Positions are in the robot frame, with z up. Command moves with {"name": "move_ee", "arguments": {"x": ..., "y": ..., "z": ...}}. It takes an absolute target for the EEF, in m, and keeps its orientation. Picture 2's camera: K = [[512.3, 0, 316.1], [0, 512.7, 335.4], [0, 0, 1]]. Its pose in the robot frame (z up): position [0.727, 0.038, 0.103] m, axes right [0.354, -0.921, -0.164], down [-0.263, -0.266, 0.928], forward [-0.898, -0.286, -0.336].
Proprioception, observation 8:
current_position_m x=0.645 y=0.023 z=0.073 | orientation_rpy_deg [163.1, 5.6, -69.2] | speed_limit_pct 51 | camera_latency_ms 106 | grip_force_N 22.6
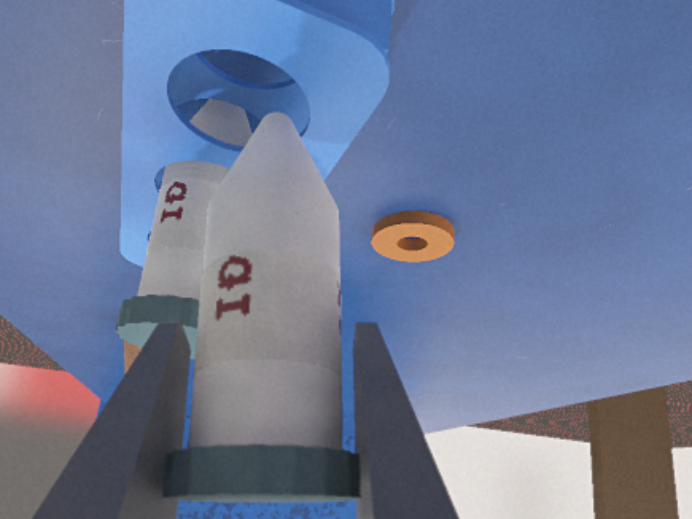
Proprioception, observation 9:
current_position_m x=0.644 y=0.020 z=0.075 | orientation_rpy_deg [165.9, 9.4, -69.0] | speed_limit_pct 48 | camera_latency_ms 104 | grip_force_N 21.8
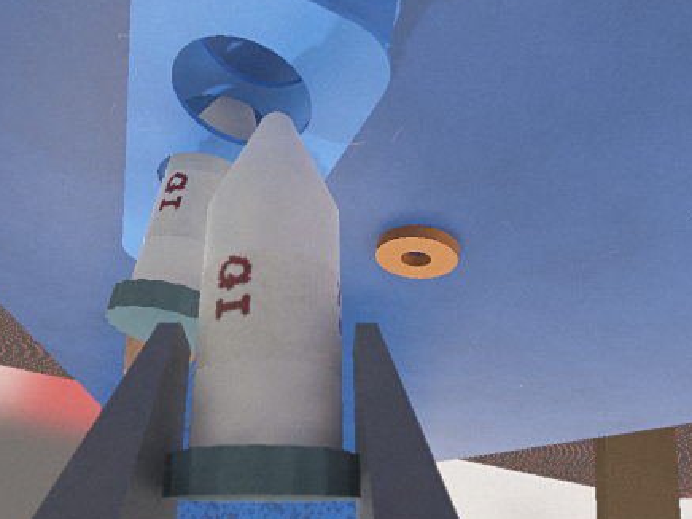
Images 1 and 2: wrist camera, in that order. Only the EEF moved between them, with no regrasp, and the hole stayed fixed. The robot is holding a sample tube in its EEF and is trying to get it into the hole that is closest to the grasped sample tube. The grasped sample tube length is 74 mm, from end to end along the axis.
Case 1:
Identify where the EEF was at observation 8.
x=0.645 y=0.023 z=0.073
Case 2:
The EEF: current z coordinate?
0.075 m
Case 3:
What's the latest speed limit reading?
48%
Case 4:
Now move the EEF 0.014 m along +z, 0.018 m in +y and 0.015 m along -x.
{"name": "move_ee", "arguments": {"x": 0.629, "y": 0.038, "z": 0.089}}
